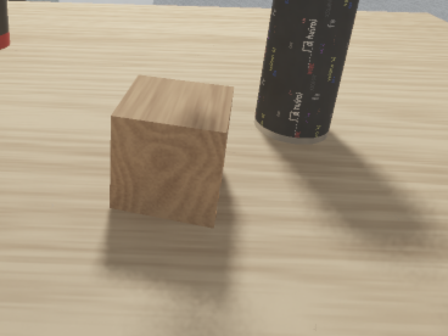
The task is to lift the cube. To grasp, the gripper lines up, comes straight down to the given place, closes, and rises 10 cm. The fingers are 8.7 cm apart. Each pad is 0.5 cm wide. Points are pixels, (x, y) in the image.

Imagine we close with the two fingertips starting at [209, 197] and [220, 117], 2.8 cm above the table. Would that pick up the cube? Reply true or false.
true
